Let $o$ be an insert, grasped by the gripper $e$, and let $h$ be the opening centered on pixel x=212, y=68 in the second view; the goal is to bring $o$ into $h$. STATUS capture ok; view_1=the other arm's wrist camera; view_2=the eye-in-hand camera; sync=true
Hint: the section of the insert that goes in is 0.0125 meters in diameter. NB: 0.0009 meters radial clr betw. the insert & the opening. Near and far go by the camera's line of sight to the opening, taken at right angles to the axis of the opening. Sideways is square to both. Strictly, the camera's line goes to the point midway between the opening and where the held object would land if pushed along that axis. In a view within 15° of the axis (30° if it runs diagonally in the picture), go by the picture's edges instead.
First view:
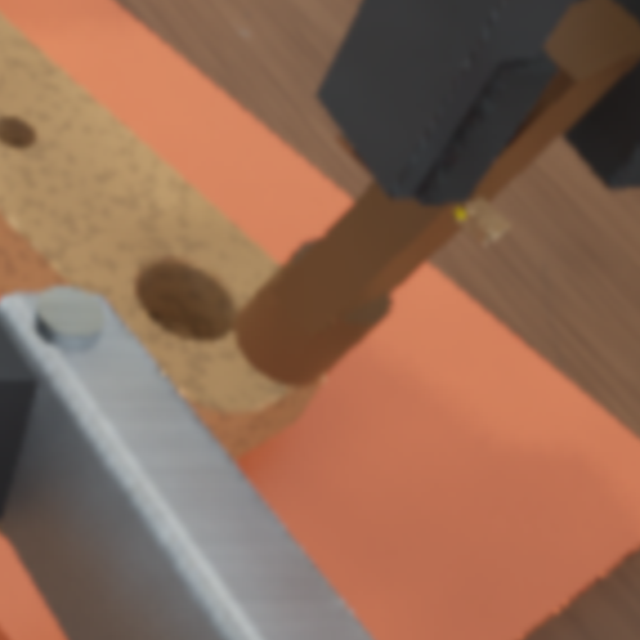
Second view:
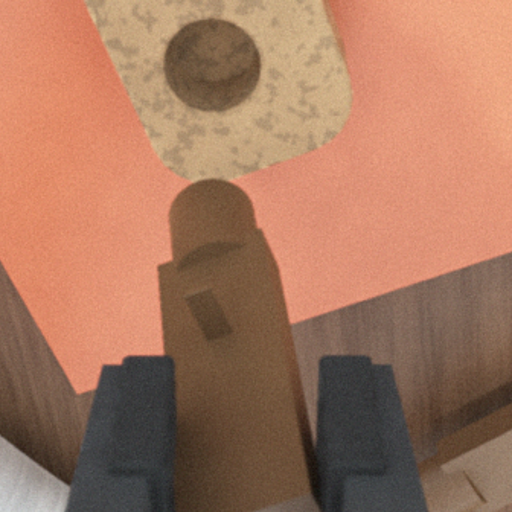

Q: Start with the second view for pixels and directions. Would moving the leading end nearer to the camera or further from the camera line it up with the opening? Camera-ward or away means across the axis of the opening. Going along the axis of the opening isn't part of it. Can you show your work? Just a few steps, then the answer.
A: The second view: leading end at (211, 213), opening at (212, 68)
The first view: leading end at (277, 345), opening at (187, 298)
Let g be the gap along the axis, d the offset away from the second view's camera, and s the offset to the right in the second view
s ≈ 1.0 mm
In the second view it looks 20.5 mm out along the axis: 0.36 g + 0.93 d - 0.01 s = 20.5
In the first view it looks 0.1 mm out along the axis: 0.7 g - 0.54 d + 0.48 s = 0.1
Solving: g = 12.7 mm, d = 17.1 mm
Answer: nearer
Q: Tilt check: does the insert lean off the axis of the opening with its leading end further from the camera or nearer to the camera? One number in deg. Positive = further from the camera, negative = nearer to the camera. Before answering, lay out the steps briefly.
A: If it were straight, the insert would be seen about 28° from end-on
It's seen about 34° from end-on
Its tail end leans 34 - 28 = 6° further from the camera, so its leading end points nearer to the camera
Answer: -6
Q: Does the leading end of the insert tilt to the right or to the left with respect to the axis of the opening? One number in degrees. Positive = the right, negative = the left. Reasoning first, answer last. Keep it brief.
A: Leading end at (211, 213)
50 mm back along its center line: (244, 453)
If it were straight, that would be at (200, 419)
The difference has a component of 46.0 px to the right
At about 8.71 px/mm, that's 46.0 / 8.71 = 5.3 mm
Its tail end leans asin(5.3 / 50) = 6° that way, so its leading end points to the left
Answer: -6
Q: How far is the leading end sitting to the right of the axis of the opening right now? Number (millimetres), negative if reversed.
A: 1.0
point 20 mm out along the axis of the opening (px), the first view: (236, 208)
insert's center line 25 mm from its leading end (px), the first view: (383, 240)
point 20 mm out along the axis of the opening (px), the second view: (208, 124)
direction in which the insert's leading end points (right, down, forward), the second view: [-0.10, -0.66, 0.75]
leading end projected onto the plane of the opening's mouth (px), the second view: (213, 175)
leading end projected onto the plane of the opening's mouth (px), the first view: (243, 400)
